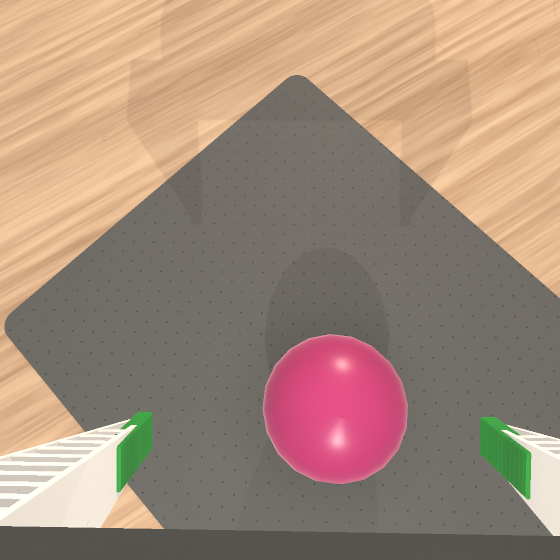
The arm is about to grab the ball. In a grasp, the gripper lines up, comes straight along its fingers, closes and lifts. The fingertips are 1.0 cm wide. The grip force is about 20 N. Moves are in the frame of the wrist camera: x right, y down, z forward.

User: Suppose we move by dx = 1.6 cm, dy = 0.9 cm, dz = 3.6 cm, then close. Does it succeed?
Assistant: No

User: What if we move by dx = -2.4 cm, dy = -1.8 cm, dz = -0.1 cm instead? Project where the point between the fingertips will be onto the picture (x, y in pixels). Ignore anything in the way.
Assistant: [242, 379]

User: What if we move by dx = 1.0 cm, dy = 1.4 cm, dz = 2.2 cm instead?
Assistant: [335, 448]

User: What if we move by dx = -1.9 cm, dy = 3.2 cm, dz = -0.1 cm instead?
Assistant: [259, 528]

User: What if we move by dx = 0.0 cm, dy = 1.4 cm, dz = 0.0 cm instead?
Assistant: [315, 473]

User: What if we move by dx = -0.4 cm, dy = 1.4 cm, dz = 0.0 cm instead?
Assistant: [302, 474]

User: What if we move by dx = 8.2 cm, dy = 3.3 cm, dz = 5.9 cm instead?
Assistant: [477, 459]

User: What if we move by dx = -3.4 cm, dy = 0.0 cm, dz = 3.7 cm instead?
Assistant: [227, 401]
